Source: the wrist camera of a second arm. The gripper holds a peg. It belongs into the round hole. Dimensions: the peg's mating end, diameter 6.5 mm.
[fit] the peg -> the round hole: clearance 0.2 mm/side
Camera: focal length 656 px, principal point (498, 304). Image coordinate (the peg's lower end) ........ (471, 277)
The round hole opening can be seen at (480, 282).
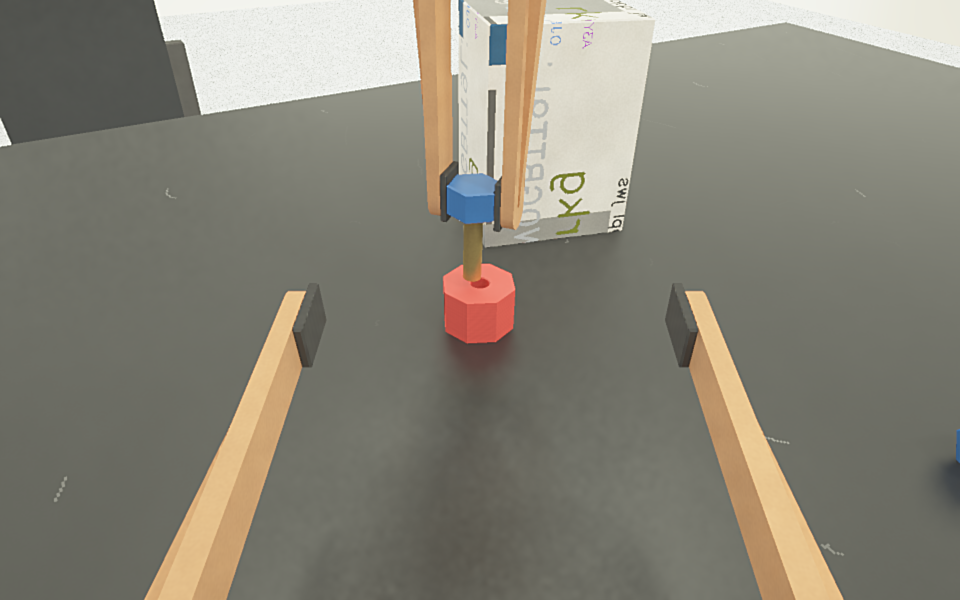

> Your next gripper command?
Move the peg 2.9 mm right and 2.1 mm farther from the camera. Then guide it straight in.
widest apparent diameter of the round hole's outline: 19 px
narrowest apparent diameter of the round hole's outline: 11 px
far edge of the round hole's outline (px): (480, 277)
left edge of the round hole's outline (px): (470, 282)
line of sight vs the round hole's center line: 56°
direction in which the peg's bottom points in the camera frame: [-0.05, 0.81, 0.58]
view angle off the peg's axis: 57°
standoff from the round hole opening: 3.7 mm
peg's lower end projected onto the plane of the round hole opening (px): (471, 285)
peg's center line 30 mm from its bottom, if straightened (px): (472, 199)
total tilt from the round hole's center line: 1°
